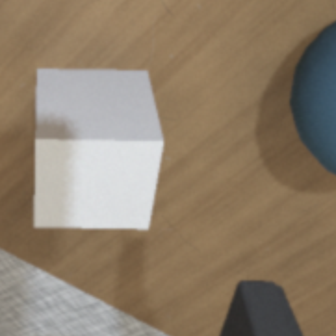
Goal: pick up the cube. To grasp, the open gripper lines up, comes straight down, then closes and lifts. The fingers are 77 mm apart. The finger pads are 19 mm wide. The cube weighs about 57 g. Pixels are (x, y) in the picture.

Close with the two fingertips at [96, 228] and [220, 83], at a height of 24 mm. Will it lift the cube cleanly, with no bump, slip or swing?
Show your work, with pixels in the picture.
Way in: clear.
The fingers overlap it by 15 mm from their tips.
They meet a corner or a slope.
That's too steep for friction to hold.
Answer: No
